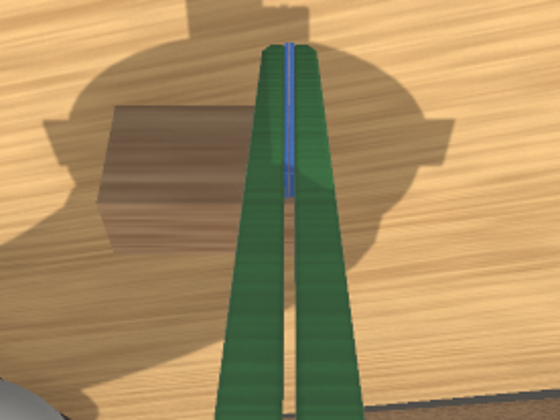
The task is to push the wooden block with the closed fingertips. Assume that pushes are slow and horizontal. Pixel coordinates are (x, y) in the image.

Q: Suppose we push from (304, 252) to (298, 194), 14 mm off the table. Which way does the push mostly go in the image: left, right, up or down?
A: up

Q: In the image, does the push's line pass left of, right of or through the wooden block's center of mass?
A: Right of it

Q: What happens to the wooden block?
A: It slides, and turns counterclockwise by about 20° (seen from above).
